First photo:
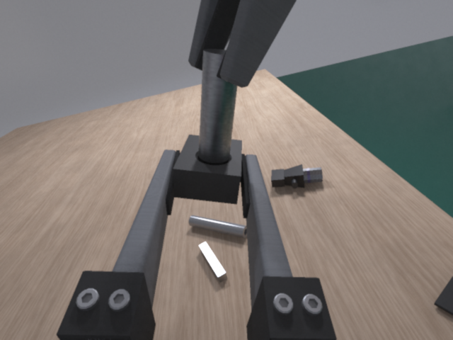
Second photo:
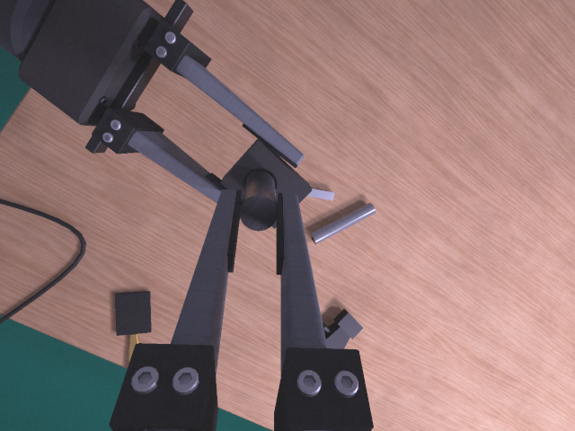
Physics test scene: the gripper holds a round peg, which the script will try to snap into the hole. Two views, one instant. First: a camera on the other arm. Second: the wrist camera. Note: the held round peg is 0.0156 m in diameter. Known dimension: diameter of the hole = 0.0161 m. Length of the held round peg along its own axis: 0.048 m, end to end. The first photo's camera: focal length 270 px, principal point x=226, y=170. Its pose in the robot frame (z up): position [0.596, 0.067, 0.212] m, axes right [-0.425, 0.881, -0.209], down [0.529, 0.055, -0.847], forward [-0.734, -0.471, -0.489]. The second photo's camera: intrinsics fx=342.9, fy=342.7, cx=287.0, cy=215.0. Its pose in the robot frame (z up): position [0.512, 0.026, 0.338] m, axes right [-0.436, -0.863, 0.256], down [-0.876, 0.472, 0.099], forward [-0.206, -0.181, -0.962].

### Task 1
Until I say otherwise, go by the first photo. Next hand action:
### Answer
It's lined up and straight, so push it straight in.
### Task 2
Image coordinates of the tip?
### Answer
x=214, y=155
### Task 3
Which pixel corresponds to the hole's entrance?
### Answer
x=213, y=156
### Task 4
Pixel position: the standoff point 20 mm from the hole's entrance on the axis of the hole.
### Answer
x=216, y=118
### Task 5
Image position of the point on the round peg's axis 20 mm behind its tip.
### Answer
x=217, y=117
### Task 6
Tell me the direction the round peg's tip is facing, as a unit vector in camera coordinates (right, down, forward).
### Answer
[-0.09, 0.86, 0.51]
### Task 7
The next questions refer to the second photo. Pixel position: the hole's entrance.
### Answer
x=260, y=184
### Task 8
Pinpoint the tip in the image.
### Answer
x=260, y=184
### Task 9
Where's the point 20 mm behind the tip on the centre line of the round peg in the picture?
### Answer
x=259, y=194
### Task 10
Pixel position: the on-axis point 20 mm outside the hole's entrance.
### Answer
x=259, y=194
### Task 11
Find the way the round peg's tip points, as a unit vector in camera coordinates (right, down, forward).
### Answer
[-0.06, -0.33, 0.94]
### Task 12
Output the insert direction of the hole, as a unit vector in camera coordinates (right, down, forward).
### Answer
[-0.06, -0.33, 0.94]
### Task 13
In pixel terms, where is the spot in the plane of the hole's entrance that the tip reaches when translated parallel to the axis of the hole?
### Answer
x=260, y=184
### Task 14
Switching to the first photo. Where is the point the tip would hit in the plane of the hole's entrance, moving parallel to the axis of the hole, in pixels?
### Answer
x=213, y=156
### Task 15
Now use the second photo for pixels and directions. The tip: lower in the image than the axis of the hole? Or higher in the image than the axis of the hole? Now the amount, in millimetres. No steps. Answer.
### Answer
0 mm
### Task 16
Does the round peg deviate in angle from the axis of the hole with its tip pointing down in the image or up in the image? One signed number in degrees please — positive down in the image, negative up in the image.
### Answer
0
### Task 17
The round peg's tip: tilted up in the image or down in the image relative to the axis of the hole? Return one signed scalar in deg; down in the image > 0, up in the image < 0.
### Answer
0
